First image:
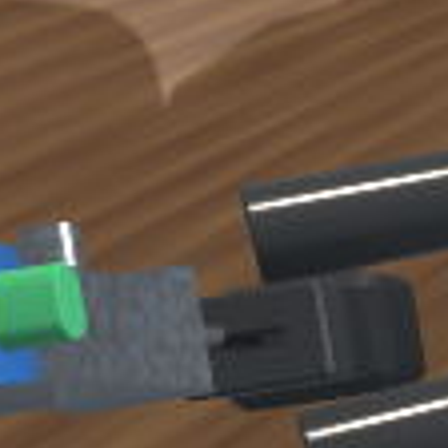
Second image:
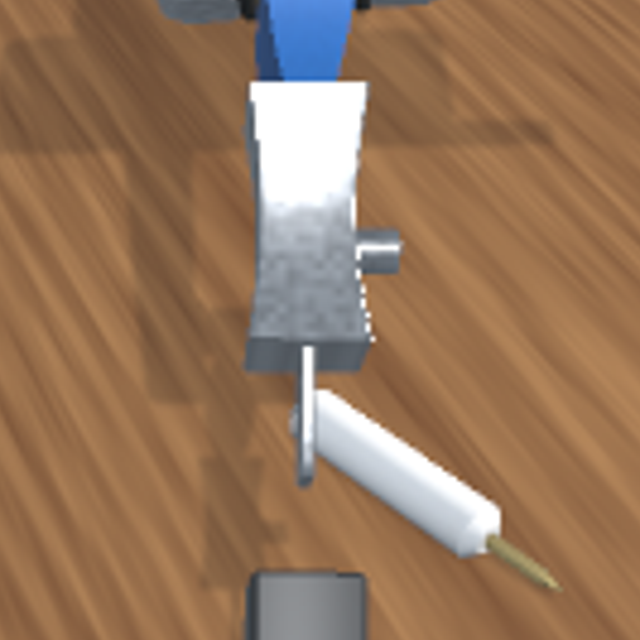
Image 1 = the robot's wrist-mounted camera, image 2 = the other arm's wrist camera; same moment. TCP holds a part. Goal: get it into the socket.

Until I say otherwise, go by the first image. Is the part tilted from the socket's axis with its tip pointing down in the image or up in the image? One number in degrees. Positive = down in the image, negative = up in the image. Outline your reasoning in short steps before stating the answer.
Tip at [195, 339]
20 mm back along its center line: [56, 339]
If it were straight, that would be at [56, 339]
The difference has a component of 0.0 px up in the image
At about 15.68 px/mm, that's 0.0 / 15.68 = 0.0 mm
Its back end leans asin(0.0 / 20) = 0° that way
Answer: 0
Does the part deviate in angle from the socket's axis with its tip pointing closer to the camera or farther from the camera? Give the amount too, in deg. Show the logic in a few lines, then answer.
If it were straight, the part would be seen about 24° from end-on
It's seen about 24° from end-on
Its back end leans 24 - 24 = 0°
Answer: 0°
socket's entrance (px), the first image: [250, 340]
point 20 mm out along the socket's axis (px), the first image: [133, 340]
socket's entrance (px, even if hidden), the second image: [303, 581]
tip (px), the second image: [305, 482]
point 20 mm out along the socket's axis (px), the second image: [302, 326]
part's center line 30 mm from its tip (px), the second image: [304, 118]
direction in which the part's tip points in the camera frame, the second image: [-0.03, 0.98, -0.21]
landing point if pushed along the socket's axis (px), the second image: [305, 583]
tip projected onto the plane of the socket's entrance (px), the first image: [237, 339]
